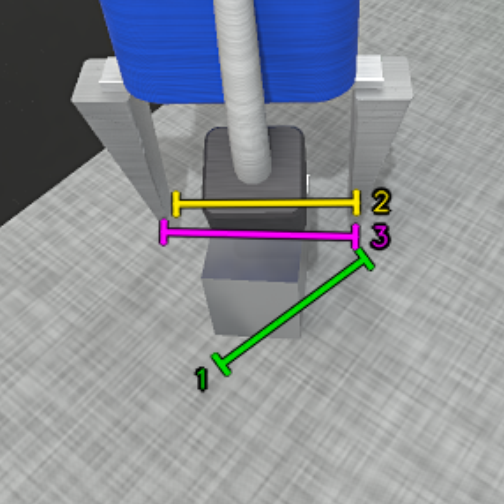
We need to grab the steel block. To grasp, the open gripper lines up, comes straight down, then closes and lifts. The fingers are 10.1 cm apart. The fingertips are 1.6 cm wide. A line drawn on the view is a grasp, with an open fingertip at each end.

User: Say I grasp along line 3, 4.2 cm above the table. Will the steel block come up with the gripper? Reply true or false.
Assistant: true
